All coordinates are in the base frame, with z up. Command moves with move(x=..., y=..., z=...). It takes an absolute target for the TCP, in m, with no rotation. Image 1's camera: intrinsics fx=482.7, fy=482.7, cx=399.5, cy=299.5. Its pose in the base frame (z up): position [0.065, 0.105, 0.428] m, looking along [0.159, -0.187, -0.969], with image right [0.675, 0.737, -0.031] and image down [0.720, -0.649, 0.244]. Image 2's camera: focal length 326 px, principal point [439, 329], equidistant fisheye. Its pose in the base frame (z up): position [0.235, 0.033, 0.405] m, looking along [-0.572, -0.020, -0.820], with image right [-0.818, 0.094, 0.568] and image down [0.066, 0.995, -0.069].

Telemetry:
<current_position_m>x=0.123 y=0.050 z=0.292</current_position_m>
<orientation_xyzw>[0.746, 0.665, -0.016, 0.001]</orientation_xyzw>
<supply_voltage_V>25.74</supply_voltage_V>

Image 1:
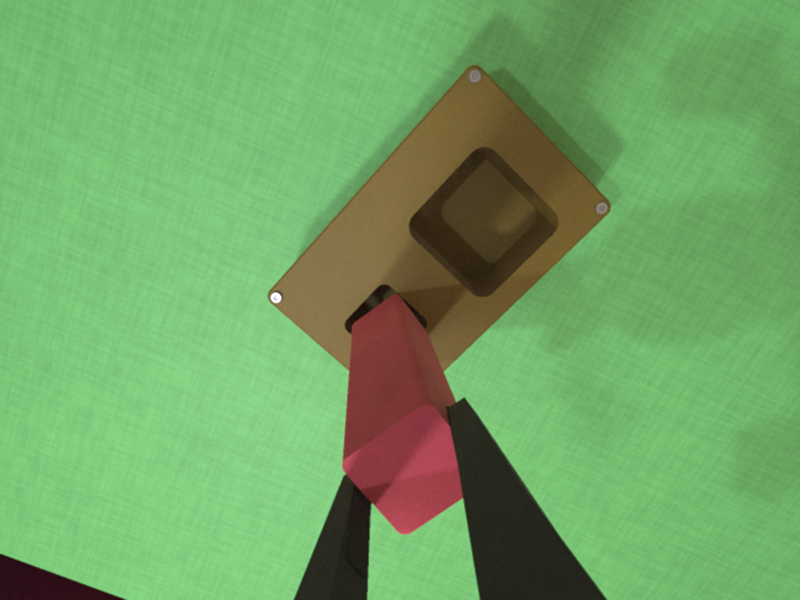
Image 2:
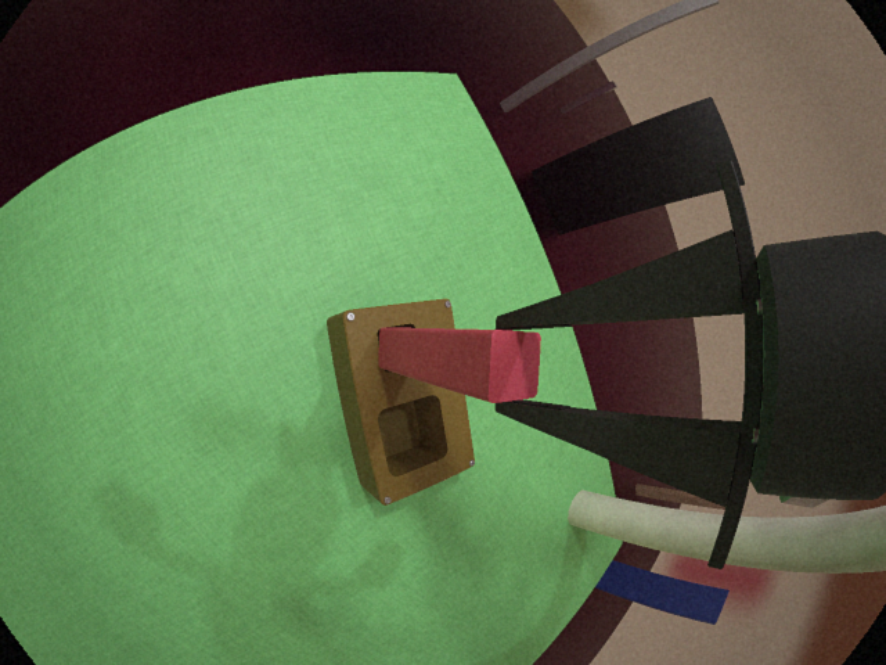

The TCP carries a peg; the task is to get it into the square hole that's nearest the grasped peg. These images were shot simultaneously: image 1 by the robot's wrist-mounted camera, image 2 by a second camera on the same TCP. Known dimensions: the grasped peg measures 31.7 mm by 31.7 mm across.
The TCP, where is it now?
x=0.123 y=0.050 z=0.292
